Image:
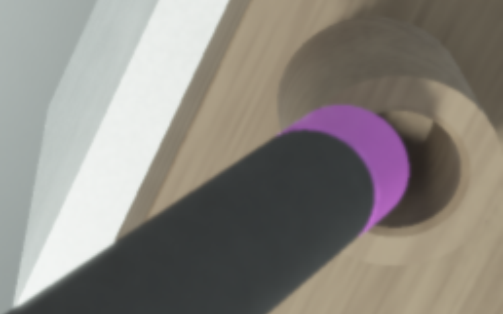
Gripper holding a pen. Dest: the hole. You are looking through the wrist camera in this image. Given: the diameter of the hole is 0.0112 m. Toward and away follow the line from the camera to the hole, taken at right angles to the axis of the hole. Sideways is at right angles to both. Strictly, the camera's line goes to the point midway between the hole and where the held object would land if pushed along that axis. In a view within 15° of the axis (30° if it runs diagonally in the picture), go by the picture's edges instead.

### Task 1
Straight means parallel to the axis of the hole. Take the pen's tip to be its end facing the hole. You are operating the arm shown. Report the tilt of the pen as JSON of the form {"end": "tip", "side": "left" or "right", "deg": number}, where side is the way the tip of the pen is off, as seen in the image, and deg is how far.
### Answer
{"end": "tip", "side": "right", "deg": 19}
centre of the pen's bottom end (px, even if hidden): (348, 162)
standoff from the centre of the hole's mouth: 9.0 mm
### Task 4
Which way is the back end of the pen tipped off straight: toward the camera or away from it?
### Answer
The back end is tipped toward the camera.
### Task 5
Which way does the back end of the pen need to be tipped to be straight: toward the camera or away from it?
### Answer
The back end needs to be tipped away from the camera.
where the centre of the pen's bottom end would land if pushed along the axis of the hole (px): (339, 134)
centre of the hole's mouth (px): (396, 172)
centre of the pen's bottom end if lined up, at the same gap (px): (407, 201)
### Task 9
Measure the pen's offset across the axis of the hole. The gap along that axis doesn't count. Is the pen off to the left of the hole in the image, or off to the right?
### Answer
It's off to the left.
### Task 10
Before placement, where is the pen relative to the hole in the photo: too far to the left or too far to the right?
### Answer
It's too far to the left.
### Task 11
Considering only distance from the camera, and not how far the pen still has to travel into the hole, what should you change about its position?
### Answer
Move it farther from the camera
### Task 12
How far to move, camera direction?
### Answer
5.0 mm away from the camera.
